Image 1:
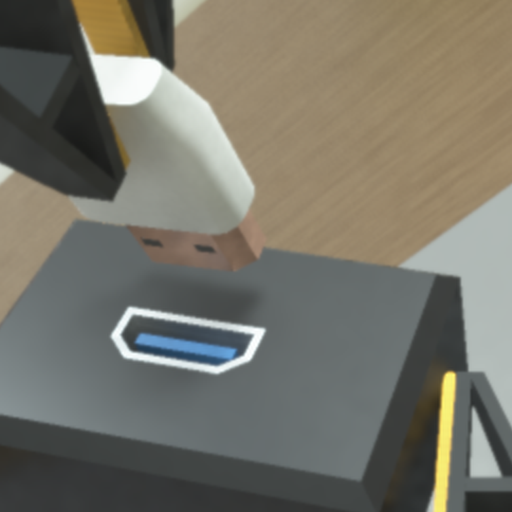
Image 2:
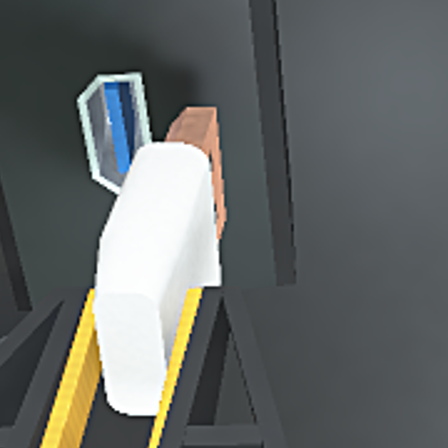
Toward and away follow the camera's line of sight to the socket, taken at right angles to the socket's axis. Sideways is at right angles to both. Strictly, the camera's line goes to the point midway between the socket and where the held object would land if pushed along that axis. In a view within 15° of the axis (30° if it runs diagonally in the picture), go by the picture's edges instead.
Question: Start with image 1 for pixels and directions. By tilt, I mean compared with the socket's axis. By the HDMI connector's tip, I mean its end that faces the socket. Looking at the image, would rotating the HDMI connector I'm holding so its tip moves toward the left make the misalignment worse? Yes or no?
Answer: No
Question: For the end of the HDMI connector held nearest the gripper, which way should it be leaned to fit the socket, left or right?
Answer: right
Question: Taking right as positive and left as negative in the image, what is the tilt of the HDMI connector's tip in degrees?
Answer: 10°
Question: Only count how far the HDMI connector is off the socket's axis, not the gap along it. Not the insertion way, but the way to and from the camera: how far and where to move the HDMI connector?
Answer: 6.7 mm closer to the camera
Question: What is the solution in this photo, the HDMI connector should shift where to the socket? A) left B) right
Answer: A
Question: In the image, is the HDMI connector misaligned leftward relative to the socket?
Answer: No
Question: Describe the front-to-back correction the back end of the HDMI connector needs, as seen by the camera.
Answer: Leaning away from the camera
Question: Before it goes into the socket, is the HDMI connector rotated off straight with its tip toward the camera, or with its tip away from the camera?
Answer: It's rotated with its tip away from the camera.
